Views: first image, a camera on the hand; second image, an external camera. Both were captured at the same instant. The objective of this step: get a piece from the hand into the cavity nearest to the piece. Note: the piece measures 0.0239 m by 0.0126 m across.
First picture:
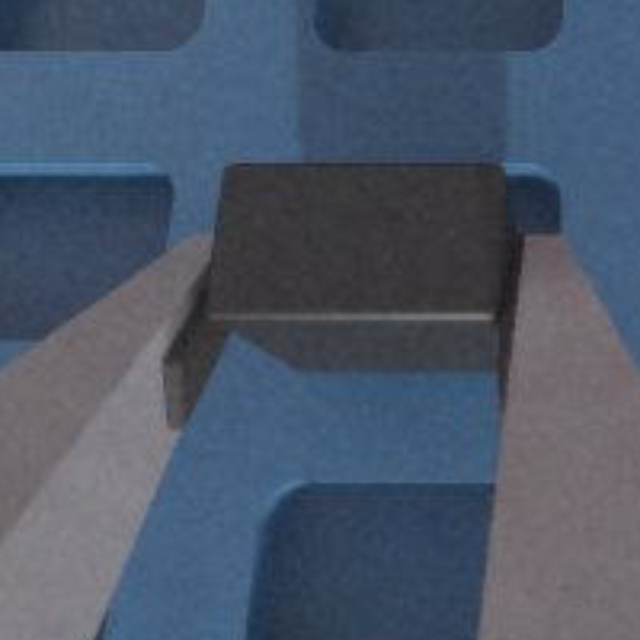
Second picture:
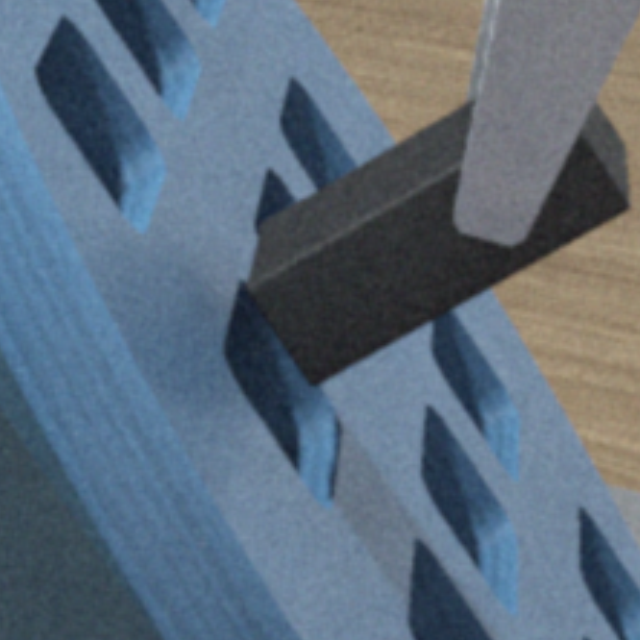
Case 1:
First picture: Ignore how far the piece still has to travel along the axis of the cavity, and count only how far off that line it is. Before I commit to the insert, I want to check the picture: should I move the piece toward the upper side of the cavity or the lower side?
Move it toward the upper side in the picture.
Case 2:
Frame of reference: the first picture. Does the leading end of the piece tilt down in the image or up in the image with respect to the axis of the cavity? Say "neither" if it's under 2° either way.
neither
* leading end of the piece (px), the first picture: (412, 311)
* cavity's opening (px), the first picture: (424, 248)
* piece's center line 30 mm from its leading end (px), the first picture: (368, 253)
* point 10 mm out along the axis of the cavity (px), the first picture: (413, 228)
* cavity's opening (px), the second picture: (284, 391)
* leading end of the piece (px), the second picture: (285, 304)
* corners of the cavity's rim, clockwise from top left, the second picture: (241, 268), (344, 421), (329, 521), (219, 358)
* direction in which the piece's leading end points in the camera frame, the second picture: [-0.77, 0.49, 0.40]
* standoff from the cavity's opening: 5.0 mm
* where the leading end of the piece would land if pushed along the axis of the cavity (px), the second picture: (243, 329)
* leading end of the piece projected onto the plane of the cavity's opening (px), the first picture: (418, 319)
